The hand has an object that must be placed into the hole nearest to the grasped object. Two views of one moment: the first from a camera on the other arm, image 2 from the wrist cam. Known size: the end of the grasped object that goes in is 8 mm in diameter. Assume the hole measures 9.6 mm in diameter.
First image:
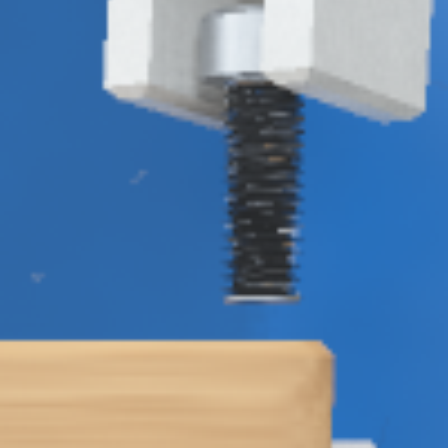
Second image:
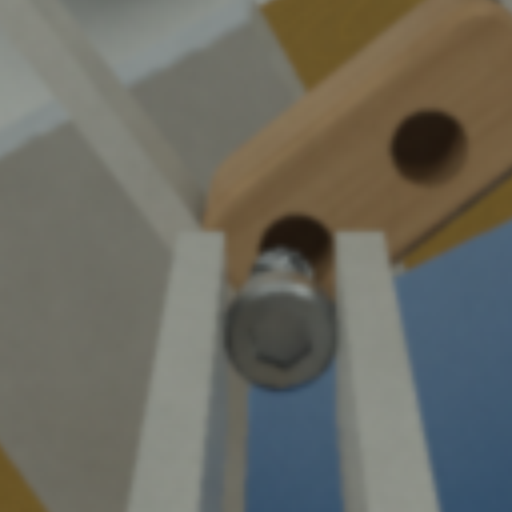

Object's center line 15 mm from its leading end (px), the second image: (281, 311)
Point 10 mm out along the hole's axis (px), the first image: (228, 233)
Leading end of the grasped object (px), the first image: (261, 302)
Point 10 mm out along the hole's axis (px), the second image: (297, 270)
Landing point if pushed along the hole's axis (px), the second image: (280, 273)

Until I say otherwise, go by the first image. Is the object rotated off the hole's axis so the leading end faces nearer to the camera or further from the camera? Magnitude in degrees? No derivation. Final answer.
0°

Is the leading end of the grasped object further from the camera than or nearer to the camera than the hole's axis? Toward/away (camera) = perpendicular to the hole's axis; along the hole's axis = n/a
Further

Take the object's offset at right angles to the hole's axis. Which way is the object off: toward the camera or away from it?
Away from the camera, 1.3 mm.
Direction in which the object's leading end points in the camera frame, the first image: [0.00, 0.99, 0.13]
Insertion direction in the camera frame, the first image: [0.00, 0.99, 0.13]
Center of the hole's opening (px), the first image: (227, 339)

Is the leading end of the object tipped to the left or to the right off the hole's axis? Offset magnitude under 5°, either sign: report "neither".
neither

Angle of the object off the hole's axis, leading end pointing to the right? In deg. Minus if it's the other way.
0
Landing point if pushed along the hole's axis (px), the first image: (261, 339)
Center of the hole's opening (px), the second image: (296, 251)
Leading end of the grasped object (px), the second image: (280, 280)
